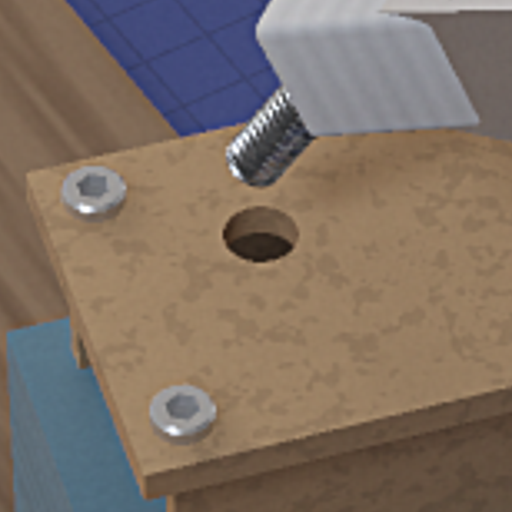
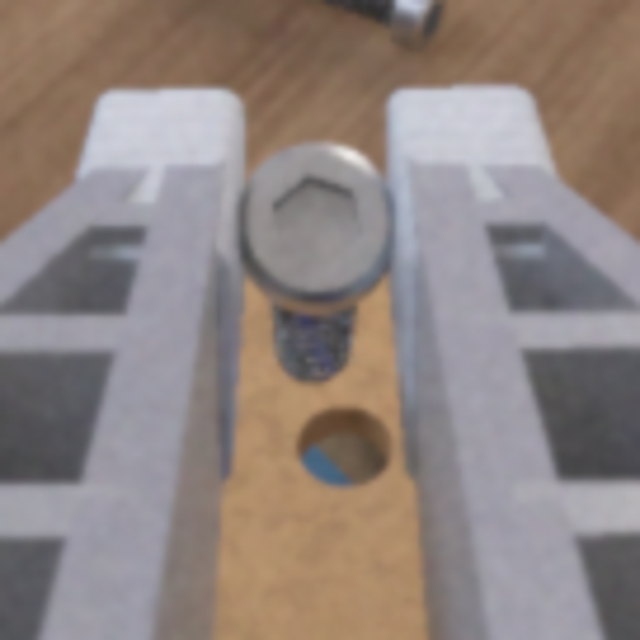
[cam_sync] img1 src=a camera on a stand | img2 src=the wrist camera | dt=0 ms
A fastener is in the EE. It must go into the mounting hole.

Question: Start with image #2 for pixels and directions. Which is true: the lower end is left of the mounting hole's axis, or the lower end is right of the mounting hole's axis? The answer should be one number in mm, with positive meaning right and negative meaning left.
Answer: -2.4
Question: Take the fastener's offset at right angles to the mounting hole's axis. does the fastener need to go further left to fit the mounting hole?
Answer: no
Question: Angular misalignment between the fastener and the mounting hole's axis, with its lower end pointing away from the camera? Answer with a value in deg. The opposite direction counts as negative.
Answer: 28
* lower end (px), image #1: (252, 163)
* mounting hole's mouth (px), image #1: (260, 234)
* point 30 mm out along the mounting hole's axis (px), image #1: (261, 20)
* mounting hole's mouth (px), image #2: (344, 446)
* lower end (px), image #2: (312, 345)
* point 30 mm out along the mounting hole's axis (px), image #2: (345, 186)
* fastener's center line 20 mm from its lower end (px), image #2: (314, 291)
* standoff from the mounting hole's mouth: 12.7 mm
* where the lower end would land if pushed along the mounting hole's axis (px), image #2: (313, 447)
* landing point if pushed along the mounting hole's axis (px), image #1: (252, 251)
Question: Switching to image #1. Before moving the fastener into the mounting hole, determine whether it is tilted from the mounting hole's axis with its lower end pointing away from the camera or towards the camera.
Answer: away
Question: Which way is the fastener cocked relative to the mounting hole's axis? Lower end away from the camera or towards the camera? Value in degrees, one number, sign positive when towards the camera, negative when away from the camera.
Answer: -11
